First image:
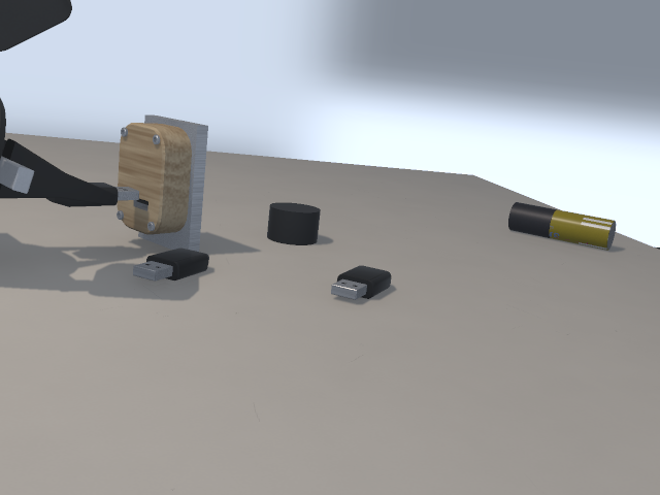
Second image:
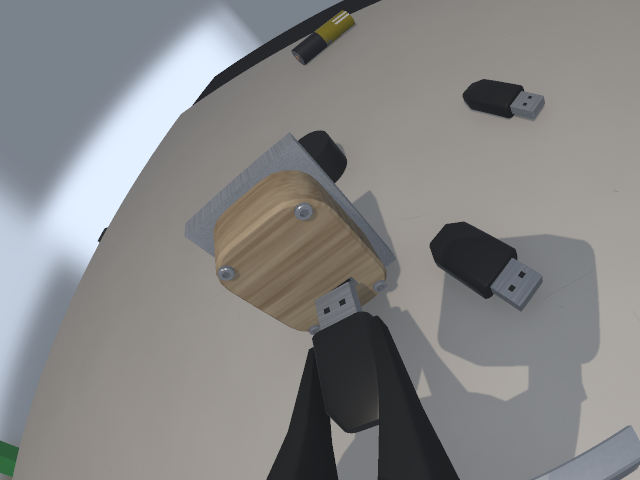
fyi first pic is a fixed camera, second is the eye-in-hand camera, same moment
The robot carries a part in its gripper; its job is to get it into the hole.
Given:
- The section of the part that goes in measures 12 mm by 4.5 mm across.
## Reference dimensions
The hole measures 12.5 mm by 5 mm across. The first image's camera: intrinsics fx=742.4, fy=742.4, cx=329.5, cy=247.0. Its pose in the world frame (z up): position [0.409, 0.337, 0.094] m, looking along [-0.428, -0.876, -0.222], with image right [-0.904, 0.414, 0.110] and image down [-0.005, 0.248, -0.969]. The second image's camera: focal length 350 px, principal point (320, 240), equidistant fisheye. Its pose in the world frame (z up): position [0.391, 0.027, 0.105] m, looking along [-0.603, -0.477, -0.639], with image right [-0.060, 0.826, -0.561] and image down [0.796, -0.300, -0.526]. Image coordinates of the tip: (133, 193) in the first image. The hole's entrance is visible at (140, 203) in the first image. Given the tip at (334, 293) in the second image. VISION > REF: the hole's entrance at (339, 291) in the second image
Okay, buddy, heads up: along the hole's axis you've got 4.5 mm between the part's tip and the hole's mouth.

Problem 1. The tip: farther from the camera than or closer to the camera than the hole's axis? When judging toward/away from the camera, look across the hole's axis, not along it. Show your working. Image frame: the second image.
The second image: tip at (334, 293), hole at (339, 291)
The first image: tip at (133, 193), hole at (140, 203)
Let g be the gap along the axis, d the offset away from the second image's camera, and s the offset to the right in the second image
s ≈ -1.6 mm
In the second image it looks 0.2 mm out along the axis: 0.78 g + 0.63 d + 0.01 s = 0.2
In the first image it looks -5.4 mm across the axis (down is positive): 0.85 d + 0.52 s = -5.4
Solving: g = 4.6 mm, d = -5.4 mm
Final answer: closer
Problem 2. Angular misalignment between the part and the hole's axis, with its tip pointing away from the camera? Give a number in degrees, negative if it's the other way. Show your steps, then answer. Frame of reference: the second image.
Tip at (334, 293)
30 mm back along its center line: (358, 387)
If it were straight, that would be at (371, 380)
The difference has a component of 2.2 px farther from the camera
At about 1.57 px/mm, that's 2.2 / 1.57 = 1.4 mm
Its back end leans asin(1.4 / 30) = 3° that way, so its tip points closer to the camera
Final answer: -3
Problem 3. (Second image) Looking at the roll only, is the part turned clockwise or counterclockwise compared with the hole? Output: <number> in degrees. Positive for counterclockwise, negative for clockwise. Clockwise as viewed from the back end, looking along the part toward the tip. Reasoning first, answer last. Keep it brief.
Across its tip, its midline runs from (318, 302) to (351, 284)
Matched to the hole, that would run from (318, 302) to (352, 284)
So it's rolled about 0°
Final answer: 0
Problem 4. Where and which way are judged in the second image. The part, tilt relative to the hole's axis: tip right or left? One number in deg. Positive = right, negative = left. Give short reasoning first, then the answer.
Tip at (334, 293)
30 mm back along its center line: (358, 387)
If it were straight, that would be at (371, 380)
The difference has a component of 15.0 px left
At about 4.08 px/mm, that's 15.0 / 4.08 = 3.7 mm
Its back end leans asin(3.7 / 30) = 7° that way, so its tip points right
Final answer: 7
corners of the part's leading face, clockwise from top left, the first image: (128, 186), (139, 190), (139, 200), (127, 195)
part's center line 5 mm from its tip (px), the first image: (124, 193)
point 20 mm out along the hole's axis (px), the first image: (104, 206)
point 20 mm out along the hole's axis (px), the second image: (361, 342)
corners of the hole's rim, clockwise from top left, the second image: (319, 299), (351, 276), (359, 283), (328, 305)
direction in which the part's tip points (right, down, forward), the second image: [-0.17, -0.69, 0.71]
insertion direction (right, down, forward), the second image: [-0.27, -0.61, 0.74]
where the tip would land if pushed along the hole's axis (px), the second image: (330, 283)
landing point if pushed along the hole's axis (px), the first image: (141, 192)
